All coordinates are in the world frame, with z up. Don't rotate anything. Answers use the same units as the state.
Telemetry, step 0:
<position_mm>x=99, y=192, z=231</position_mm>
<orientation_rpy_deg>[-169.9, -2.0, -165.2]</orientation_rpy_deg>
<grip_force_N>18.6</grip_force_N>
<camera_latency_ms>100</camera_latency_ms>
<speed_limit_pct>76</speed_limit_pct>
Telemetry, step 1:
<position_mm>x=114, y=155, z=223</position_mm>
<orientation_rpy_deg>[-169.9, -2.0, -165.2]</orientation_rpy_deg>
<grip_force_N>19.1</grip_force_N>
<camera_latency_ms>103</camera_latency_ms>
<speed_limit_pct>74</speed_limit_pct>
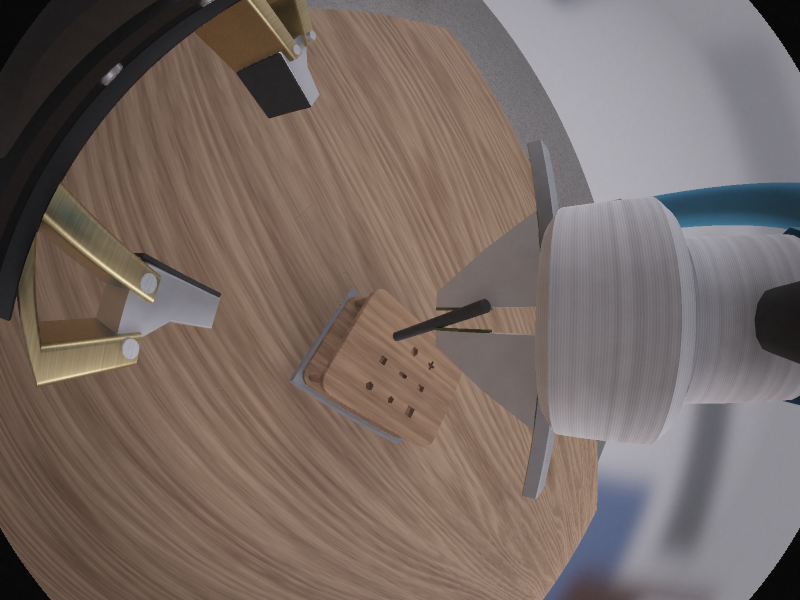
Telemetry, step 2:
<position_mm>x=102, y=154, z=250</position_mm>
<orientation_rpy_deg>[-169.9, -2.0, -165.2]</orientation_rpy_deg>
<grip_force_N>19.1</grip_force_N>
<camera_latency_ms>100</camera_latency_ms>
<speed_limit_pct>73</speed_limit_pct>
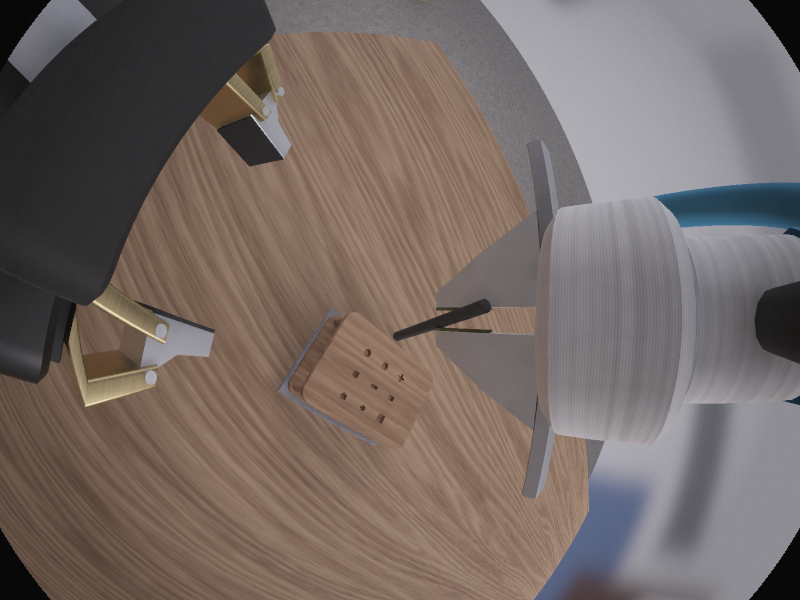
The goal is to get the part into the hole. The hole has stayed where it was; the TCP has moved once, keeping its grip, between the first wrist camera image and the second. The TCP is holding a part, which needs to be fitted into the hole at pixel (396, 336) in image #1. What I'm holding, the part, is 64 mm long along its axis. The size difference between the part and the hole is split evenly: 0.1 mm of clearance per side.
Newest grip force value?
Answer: 19.1 N
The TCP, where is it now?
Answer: x=102, y=154, z=250
